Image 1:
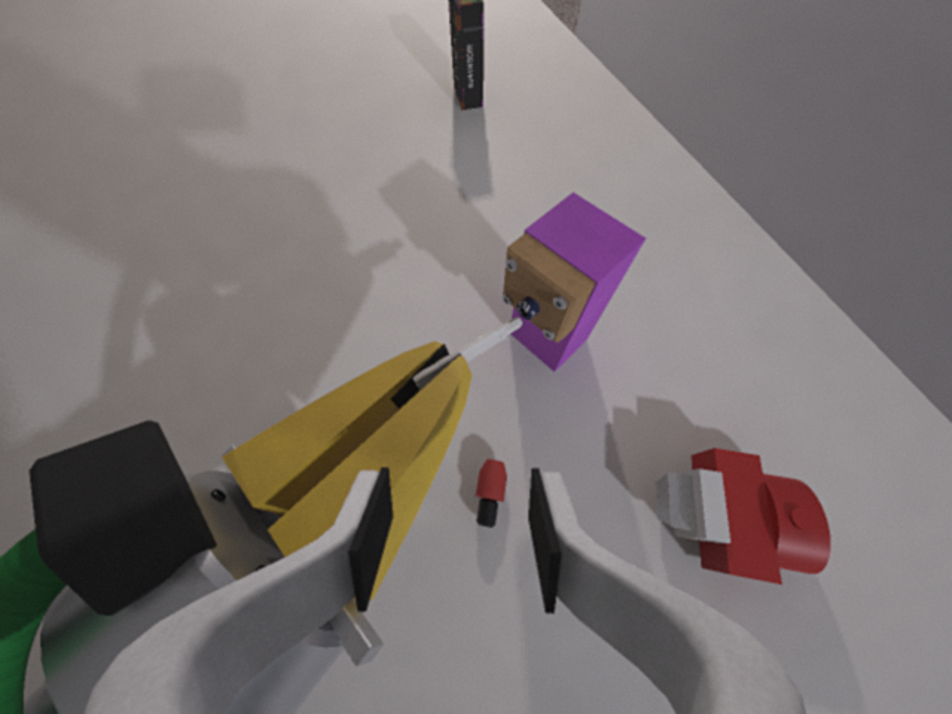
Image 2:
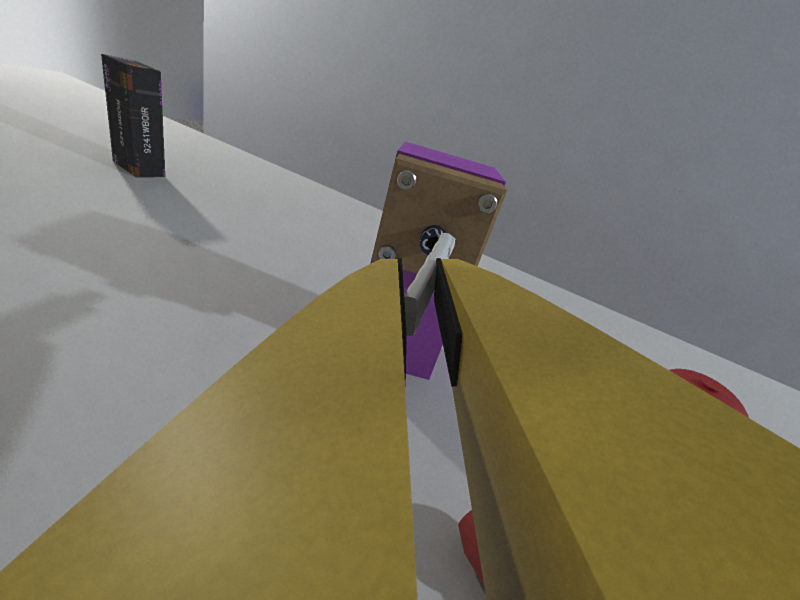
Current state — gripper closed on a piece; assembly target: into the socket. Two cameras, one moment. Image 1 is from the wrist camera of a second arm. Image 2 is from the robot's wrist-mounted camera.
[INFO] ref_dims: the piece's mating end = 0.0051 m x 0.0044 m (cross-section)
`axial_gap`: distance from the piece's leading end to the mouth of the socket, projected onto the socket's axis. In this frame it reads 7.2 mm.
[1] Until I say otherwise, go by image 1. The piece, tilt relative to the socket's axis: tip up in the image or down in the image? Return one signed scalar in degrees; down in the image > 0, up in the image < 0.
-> 9

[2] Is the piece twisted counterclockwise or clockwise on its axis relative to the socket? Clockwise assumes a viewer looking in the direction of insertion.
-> Counterclockwise

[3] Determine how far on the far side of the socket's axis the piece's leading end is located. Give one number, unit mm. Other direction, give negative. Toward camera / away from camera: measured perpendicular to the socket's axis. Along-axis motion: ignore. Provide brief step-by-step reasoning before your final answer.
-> Image 1: tip at (519, 320), socket at (523, 312)
Image 2: tip at (448, 240), socket at (433, 243)
Let g be the gap along the axis, d the offset away from image 1's camera, and s the offset downward in image 1
s ≈ 1.9 mm
In image 1 it looks 3.7 mm out along the axis: 0.89 g + 0.45 d = 3.7
In image 2 it looks -1.5 mm out along the axis: 0.33 g + 0.79 d + 0.52 s = -1.5
Solving: g = 7.3 mm, d = -6.2 mm
=> -6.2

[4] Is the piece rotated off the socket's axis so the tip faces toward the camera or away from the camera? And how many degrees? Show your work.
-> If it were straight, the piece would be seen about 65° from end-on
It's seen about 69° from end-on
Its tail end leans 69 - 65 = 4° away from the camera, so its tip points toward the camera
=> Toward, 4 deg
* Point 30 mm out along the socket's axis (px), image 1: (478, 351)
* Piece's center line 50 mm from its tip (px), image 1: (426, 378)
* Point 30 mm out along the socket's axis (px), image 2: (431, 279)
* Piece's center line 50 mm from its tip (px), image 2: (414, 306)
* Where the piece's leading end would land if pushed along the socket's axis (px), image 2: (448, 233)
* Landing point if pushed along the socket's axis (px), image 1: (530, 311)

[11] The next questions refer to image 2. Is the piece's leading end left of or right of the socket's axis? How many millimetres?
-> Right, 5.1 mm

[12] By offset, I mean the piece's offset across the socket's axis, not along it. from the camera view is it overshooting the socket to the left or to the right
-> to the right
